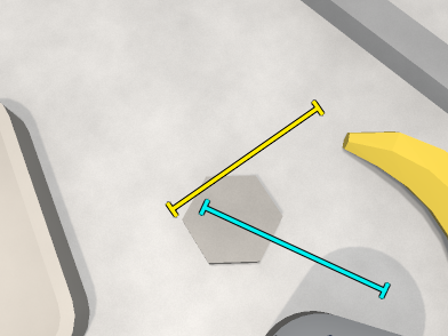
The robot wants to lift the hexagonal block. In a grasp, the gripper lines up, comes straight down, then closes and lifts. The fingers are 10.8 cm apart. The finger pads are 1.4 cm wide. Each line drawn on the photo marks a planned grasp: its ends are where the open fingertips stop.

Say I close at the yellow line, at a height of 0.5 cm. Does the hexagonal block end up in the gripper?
No
